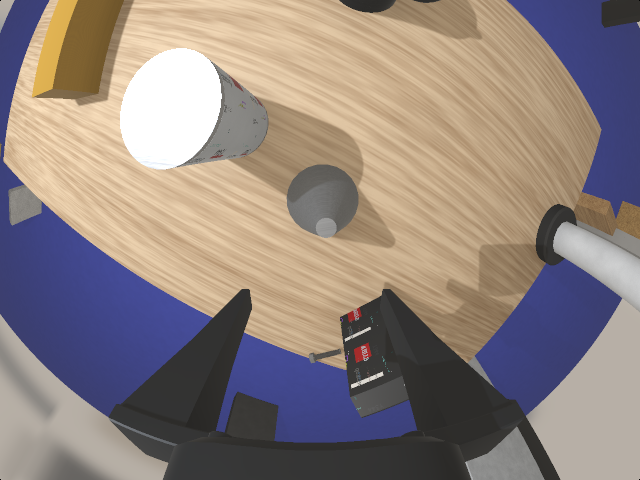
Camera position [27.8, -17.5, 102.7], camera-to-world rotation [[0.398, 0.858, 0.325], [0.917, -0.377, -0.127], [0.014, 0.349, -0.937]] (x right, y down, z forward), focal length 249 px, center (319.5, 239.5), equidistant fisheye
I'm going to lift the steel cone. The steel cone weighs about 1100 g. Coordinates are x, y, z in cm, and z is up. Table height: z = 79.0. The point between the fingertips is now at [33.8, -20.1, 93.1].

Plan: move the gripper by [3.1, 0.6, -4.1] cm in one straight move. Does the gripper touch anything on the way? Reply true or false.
false

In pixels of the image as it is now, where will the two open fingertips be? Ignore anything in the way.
[295, 297] and [387, 295]

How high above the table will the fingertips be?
10.0 cm

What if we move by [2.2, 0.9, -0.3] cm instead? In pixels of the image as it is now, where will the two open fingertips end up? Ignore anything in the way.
[288, 321] and [406, 318]

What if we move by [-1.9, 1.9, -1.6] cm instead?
[271, 236] and [396, 237]

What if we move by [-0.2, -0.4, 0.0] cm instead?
[241, 297] and [372, 298]

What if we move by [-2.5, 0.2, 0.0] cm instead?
[227, 252] and [369, 253]

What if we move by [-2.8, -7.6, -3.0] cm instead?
[152, 272] and [233, 277]

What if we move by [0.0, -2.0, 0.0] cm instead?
[219, 309] and [342, 312]

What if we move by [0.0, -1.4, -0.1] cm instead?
[228, 304] and [353, 307]

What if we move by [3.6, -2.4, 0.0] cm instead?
[248, 357] and [357, 359]
